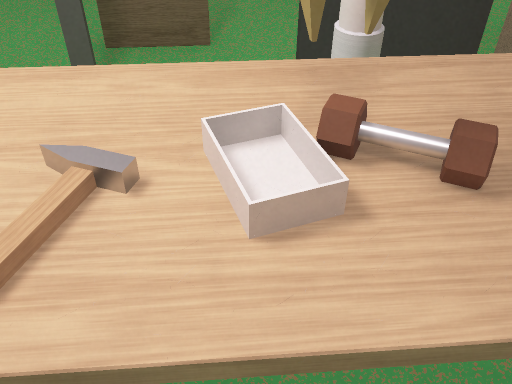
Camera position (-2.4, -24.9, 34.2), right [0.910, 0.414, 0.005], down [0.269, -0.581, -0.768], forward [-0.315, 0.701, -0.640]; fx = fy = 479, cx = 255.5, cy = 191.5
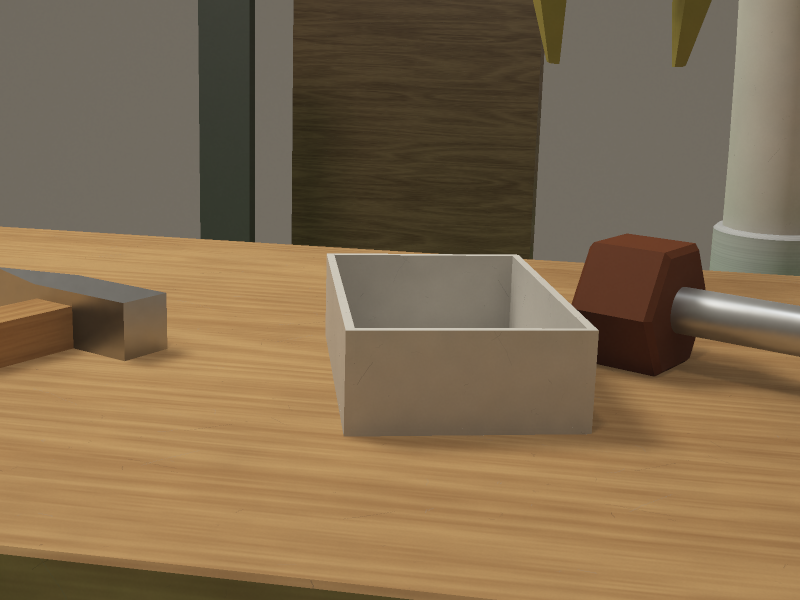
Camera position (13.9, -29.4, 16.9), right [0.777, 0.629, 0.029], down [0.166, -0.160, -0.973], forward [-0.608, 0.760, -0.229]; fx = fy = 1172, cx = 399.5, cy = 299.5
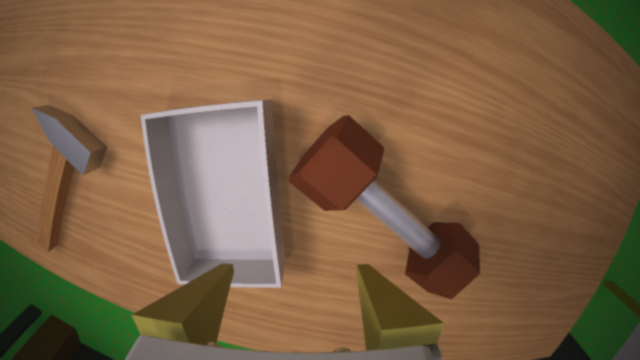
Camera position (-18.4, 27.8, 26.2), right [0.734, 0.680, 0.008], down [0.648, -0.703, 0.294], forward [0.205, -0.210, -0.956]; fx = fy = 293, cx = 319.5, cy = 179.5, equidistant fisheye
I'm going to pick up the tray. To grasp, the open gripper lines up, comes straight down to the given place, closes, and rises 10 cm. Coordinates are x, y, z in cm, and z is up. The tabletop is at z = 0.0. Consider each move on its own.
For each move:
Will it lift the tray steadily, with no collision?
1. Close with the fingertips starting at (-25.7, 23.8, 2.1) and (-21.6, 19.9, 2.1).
Yes.
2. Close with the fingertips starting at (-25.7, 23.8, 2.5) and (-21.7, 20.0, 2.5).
Yes.
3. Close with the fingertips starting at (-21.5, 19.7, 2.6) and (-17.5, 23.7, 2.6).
Yes.
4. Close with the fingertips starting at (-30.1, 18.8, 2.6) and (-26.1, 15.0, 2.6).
No.
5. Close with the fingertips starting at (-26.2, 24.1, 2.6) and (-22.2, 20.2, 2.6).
Yes.
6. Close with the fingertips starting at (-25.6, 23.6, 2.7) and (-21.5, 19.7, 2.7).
Yes.
